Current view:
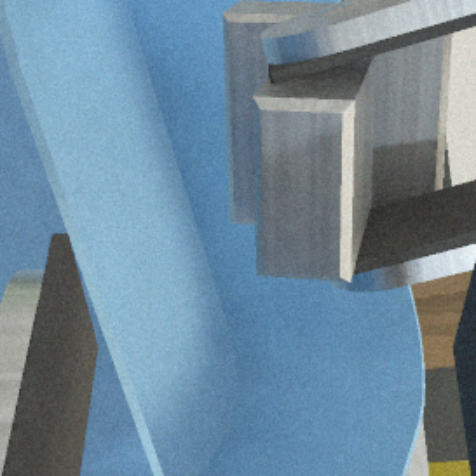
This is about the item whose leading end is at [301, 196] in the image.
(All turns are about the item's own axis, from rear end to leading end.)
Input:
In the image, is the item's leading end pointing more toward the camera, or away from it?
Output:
Toward

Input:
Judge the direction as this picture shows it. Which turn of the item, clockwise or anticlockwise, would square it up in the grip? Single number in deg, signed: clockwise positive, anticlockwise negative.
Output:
-16

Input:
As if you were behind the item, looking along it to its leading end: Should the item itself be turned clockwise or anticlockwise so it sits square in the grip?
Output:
Clockwise
